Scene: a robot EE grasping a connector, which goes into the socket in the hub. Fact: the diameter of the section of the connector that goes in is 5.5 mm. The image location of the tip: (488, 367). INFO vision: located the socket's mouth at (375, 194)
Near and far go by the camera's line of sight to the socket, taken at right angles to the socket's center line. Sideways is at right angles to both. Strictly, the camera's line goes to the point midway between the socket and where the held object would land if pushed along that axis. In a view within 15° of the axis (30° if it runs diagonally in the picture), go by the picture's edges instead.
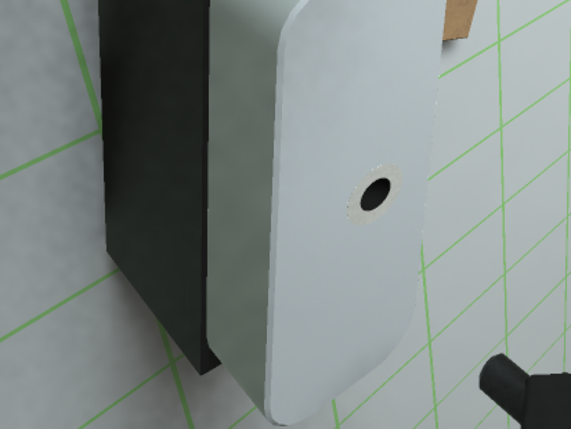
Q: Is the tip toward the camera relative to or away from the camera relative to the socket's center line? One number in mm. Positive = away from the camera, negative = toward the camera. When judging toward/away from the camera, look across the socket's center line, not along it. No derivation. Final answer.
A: 10.3
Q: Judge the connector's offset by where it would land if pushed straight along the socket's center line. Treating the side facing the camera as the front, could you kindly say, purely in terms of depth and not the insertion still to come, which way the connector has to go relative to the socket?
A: Toward the front
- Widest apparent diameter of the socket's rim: 40 px
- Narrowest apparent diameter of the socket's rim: 22 px
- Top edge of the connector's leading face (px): (496, 355)
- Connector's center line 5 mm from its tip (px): (512, 388)
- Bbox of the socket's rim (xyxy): [360, 177, 390, 211]
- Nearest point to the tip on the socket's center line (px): (499, 297)
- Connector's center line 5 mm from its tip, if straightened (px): (511, 389)
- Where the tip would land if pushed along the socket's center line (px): (368, 258)
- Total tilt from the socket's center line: 3.8 deg
